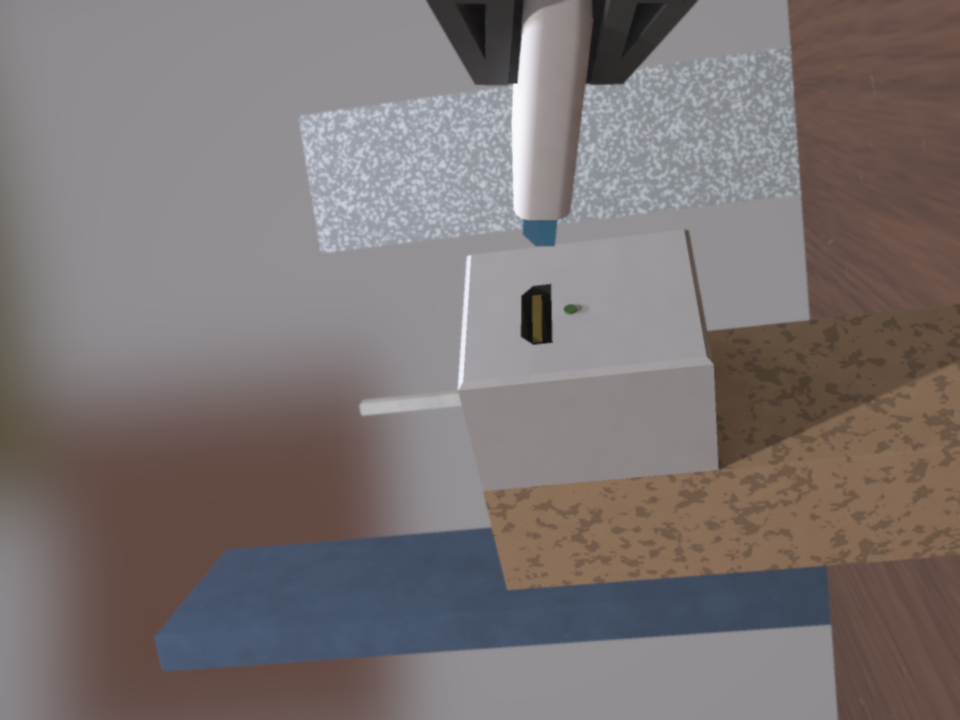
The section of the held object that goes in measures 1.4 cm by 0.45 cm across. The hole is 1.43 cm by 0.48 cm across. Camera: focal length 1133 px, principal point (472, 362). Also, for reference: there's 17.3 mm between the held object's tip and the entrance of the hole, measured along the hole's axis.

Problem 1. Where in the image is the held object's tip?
(537, 208)

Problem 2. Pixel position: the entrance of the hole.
(536, 314)

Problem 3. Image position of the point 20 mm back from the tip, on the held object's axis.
(544, 110)

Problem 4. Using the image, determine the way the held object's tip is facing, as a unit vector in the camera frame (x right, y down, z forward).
[0.00, 0.51, 0.86]

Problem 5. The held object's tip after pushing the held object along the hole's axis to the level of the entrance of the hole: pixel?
(552, 301)

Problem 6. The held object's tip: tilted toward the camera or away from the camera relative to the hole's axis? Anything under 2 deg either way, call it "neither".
away

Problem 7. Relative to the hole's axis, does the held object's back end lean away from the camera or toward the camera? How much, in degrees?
19 deg toward

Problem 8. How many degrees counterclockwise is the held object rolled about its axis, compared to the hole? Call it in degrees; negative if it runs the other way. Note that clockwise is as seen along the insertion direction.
+1

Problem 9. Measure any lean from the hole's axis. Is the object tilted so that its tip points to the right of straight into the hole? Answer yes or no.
no

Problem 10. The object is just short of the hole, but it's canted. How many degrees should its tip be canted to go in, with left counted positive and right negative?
-8°

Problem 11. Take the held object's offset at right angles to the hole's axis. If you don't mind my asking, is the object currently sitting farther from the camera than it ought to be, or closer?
farther

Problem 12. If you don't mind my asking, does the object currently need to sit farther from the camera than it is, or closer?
closer
